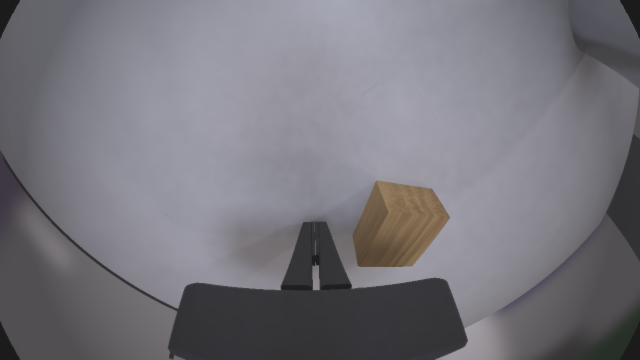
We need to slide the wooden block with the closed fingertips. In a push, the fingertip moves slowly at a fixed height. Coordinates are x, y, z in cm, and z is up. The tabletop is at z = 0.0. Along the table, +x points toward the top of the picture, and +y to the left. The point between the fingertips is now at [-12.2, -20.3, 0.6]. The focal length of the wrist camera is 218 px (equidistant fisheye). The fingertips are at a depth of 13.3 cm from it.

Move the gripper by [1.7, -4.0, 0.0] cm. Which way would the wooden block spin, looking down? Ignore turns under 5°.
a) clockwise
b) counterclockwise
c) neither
a

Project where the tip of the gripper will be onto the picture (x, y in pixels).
[381, 204]

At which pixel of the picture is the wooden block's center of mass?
[397, 228]
